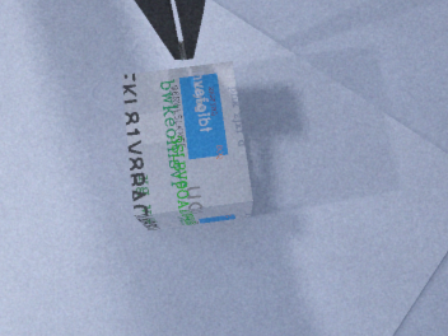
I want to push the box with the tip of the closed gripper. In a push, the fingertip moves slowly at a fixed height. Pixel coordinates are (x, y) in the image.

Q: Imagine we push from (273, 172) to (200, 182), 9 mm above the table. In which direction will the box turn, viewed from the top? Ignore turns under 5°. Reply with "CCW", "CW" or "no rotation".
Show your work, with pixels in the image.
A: In the image, it goes mostly left.
The center of mass is at (188, 149). Projected to the push's height, it's at (191, 156).
The push's line passes below the center of mass.
Pushing left, below the center of mass, turns it clockwise.
Answer: CW
